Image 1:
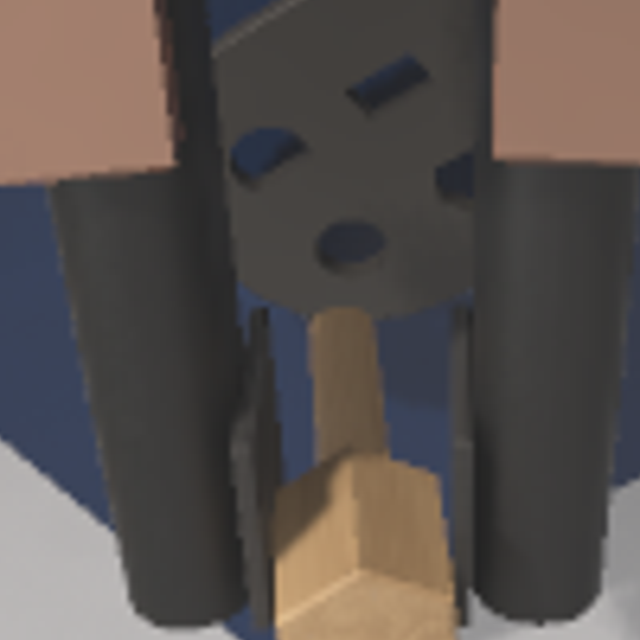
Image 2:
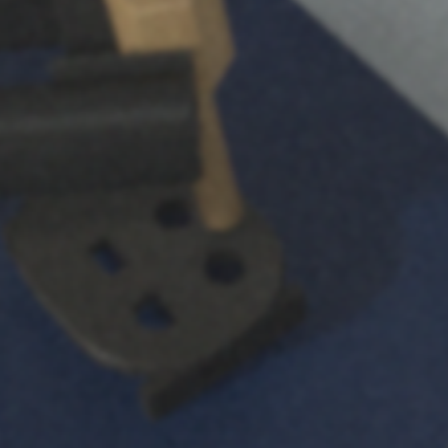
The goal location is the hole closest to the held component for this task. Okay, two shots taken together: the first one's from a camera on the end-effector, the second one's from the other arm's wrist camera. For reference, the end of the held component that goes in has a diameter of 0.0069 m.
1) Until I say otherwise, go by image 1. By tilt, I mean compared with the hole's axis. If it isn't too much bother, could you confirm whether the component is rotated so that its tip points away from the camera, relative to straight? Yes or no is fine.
Yes
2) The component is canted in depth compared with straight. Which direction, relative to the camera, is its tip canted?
Away from the camera
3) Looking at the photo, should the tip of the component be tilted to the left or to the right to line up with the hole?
To the right.
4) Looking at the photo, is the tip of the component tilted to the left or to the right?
To the left.
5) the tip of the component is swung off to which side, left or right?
left
